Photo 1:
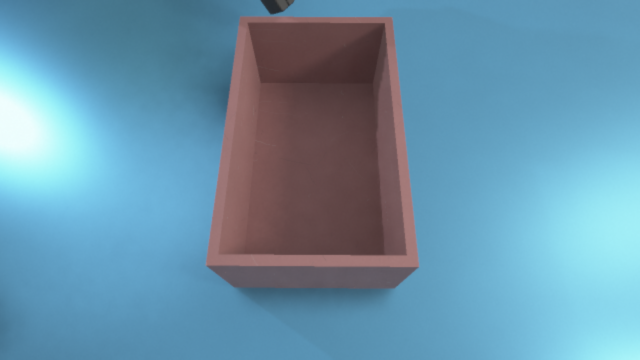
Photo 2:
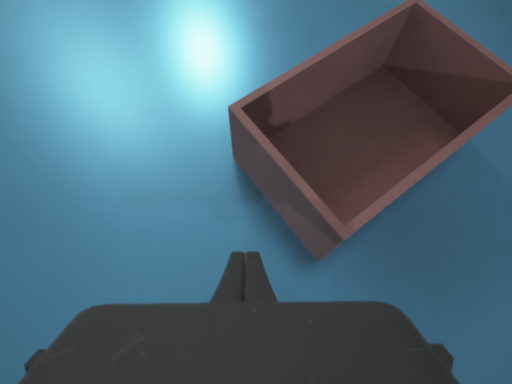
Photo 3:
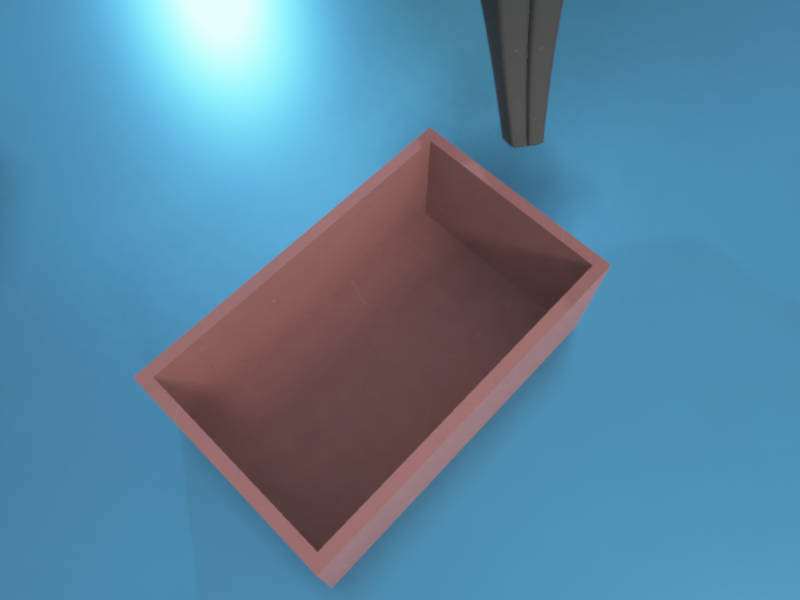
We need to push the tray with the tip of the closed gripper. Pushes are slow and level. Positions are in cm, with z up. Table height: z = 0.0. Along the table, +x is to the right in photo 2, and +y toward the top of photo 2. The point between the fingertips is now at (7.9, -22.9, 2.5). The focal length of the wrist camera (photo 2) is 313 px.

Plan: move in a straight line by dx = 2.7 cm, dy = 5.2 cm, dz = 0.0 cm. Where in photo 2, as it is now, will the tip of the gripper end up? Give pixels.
(300, 158)

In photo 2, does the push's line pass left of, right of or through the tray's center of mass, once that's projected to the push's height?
Left of it

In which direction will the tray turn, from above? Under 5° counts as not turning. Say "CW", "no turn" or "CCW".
CW

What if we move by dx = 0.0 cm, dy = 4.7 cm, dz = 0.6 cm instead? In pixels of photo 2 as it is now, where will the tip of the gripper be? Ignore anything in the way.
(246, 160)
